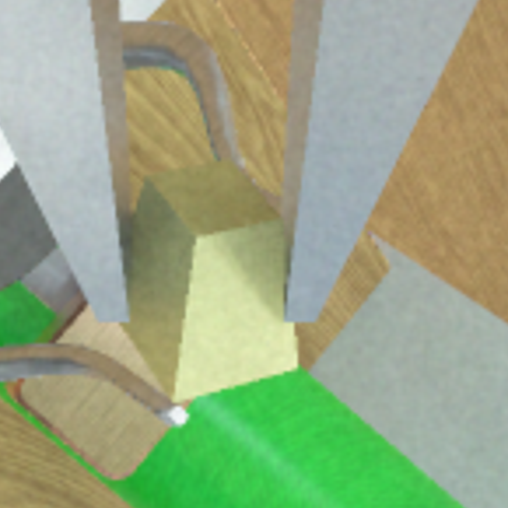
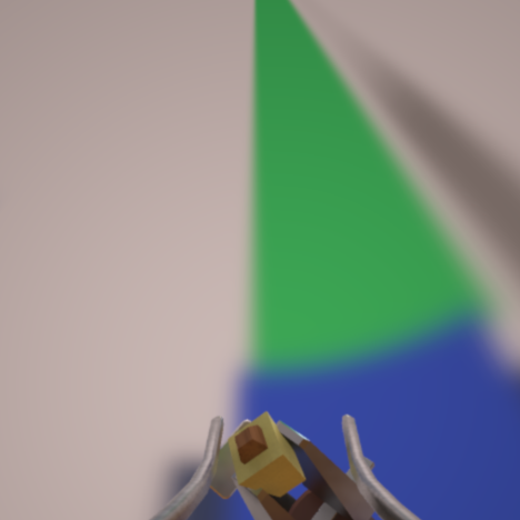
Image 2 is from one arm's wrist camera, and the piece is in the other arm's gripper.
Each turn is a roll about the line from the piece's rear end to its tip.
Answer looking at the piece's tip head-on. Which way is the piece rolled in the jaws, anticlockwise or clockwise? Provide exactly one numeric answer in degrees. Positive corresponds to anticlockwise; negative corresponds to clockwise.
-27
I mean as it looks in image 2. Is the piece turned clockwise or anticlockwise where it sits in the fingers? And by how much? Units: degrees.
clockwise, 27°
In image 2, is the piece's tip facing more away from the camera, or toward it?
toward
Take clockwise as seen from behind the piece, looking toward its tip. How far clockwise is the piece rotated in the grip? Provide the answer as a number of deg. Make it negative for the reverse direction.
-27
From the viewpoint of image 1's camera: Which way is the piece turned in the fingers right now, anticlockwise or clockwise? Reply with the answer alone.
anticlockwise
